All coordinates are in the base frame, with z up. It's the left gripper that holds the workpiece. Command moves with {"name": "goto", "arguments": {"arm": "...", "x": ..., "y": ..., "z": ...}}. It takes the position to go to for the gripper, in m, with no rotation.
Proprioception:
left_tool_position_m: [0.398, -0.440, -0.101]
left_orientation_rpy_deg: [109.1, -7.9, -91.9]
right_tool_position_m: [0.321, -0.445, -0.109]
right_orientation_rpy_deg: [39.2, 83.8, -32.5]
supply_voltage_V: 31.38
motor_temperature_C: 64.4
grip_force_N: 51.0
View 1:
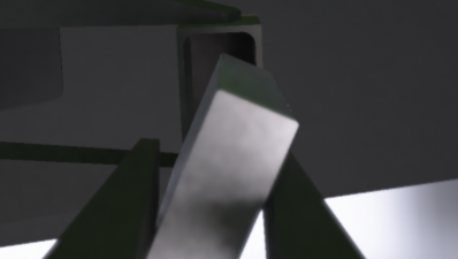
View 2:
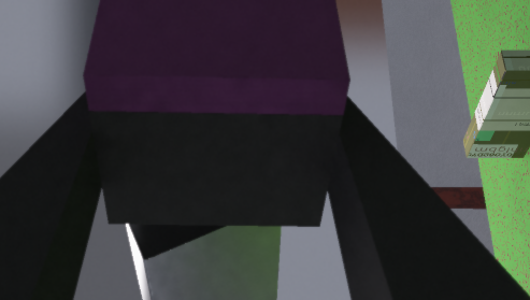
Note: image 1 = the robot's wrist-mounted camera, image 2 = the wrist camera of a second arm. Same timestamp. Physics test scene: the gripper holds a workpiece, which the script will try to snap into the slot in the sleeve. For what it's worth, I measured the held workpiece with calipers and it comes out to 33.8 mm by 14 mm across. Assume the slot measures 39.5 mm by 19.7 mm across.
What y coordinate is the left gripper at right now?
-0.440
